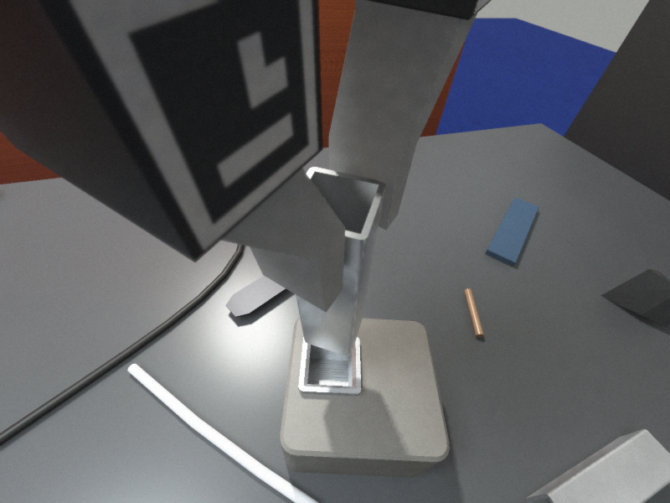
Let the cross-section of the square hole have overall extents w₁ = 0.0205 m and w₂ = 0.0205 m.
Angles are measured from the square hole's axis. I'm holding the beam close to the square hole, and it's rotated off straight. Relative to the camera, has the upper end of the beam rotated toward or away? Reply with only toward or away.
toward
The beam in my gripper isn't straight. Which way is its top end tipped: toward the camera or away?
Toward the camera.
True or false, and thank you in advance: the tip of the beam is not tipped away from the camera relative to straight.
False
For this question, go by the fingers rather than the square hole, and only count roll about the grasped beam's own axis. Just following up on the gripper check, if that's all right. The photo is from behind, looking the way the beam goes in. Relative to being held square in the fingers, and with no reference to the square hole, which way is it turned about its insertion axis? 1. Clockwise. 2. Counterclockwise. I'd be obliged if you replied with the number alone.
2
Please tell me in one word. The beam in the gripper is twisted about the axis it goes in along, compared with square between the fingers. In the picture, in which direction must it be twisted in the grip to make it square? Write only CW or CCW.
CW
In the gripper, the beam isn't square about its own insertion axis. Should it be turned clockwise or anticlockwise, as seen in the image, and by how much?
clockwise, 15°
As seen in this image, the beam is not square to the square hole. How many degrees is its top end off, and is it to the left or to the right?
3 degrees, to the left
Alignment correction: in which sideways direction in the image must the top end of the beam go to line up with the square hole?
Right
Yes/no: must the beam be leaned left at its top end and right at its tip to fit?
no
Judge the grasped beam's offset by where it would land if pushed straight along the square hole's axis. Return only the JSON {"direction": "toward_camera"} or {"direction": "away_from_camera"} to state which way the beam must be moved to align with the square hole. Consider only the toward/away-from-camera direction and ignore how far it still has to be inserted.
{"direction": "toward_camera"}
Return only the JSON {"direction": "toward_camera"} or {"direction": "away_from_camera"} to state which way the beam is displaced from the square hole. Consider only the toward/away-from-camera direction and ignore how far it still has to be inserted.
{"direction": "away_from_camera"}
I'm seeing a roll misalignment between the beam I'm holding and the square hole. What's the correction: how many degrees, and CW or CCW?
16° CCW
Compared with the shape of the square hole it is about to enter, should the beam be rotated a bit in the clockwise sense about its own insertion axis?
No
